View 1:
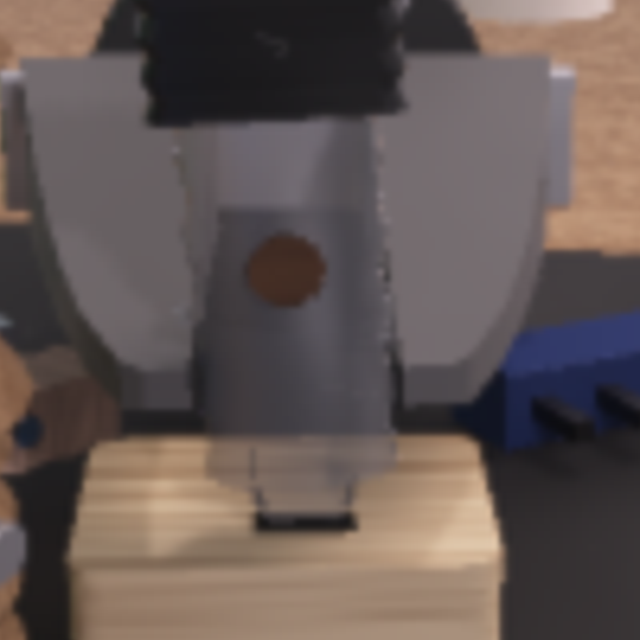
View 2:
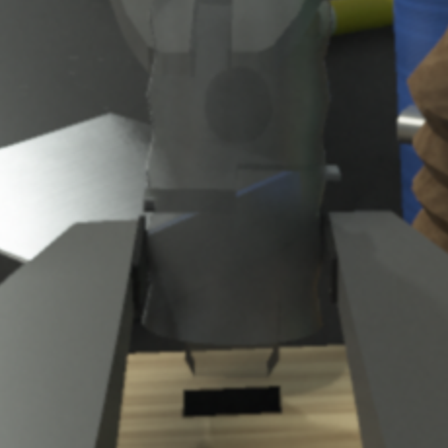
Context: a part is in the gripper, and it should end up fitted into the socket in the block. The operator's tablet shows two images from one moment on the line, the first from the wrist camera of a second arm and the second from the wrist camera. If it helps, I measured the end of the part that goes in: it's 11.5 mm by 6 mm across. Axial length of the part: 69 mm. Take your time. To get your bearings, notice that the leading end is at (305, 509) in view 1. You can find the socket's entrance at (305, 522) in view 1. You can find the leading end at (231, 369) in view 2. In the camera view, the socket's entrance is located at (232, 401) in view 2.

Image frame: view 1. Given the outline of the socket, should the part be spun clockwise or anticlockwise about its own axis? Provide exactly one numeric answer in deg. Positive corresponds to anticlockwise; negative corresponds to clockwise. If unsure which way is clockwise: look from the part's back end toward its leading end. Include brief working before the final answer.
Across its leading end, its midline runs from (266, 511) to (344, 506)
Matched to the socket, that would run from (266, 511) to (344, 506)
So it's rolled about 0°
So: 0
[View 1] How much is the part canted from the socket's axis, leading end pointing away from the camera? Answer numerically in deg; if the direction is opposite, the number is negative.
6
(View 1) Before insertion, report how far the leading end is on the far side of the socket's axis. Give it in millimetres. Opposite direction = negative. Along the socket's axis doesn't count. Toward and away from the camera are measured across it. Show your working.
View 1: leading end at (305, 509), socket at (305, 522)
View 2: leading end at (231, 369), socket at (232, 401)
Let g be the gap along the axis, d the offset away from view 1's camera, and s the offset to the right in view 1
s ≈ 0.1 mm
In view 1 it looks 1.5 mm out along the axis: 0.92 g + 0.4 d = 1.5
In view 2 it looks 3.8 mm out along the axis: 0.86 g - 0.5 d + 0.01 s = 3.8
Solving: g = 2.8 mm, d = -2.7 mm
So: -2.7
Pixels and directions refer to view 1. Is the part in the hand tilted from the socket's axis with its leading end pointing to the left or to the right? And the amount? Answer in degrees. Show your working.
Leading end at (305, 509)
50 mm back along its center line: (275, 94)
If it were straight, that would be at (299, 80)
The difference has a component of 24.1 px to the left
At about 9.43 px/mm, that's 24.1 / 9.43 = 2.6 mm
Its back end leans asin(2.6 / 50) = 3° that way, so its leading end points to the right
So: 3° right
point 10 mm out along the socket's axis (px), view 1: (303, 442)
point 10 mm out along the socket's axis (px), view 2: (230, 326)
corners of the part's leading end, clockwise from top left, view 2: (195, 361), (266, 362), (268, 377), (194, 377)
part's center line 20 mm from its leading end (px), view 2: (235, 213)
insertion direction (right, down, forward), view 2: [0.01, 0.98, 0.22]
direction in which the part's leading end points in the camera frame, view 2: [-0.03, 0.99, 0.11]
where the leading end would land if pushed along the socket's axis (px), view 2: (231, 390)
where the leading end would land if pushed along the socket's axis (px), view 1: (305, 531)
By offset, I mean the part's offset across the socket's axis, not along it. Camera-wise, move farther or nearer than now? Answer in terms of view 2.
Nearer
